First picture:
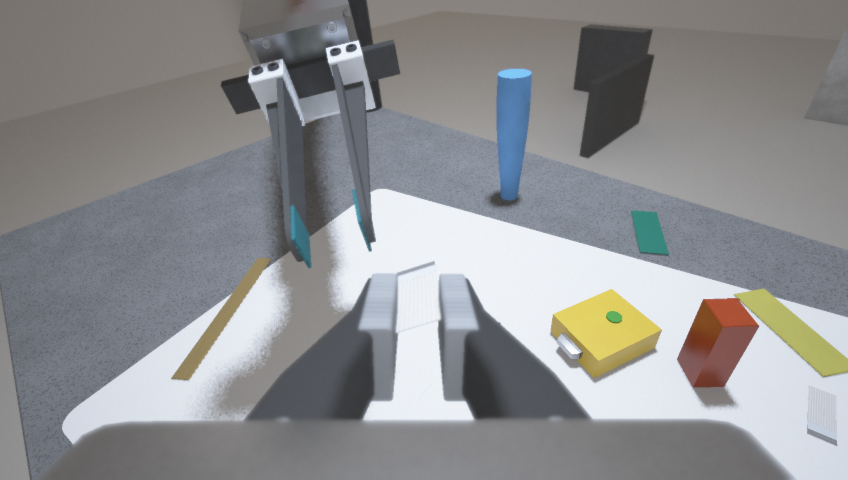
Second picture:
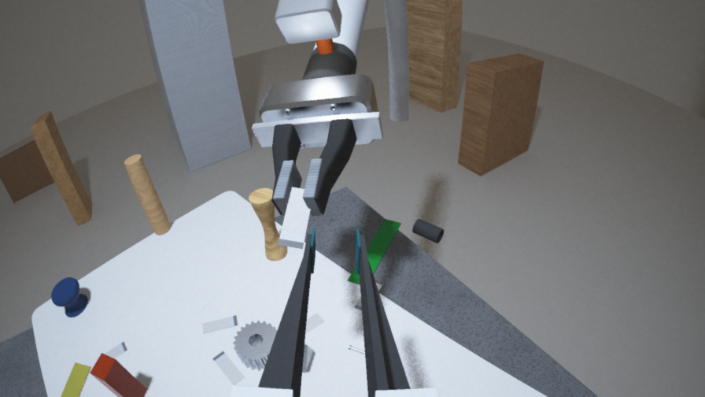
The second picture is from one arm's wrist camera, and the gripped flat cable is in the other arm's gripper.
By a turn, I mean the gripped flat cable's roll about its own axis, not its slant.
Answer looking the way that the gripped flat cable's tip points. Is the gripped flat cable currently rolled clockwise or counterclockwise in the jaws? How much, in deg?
19° counterclockwise
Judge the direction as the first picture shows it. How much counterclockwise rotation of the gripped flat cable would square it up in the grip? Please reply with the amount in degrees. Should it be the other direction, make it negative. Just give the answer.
-19
